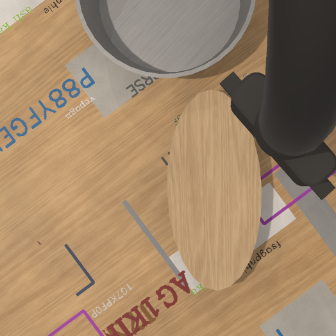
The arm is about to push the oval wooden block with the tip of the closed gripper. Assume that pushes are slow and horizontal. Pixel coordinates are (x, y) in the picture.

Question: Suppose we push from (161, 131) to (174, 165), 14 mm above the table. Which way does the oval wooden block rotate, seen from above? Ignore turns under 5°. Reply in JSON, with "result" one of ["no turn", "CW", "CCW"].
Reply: {"result": "no turn"}
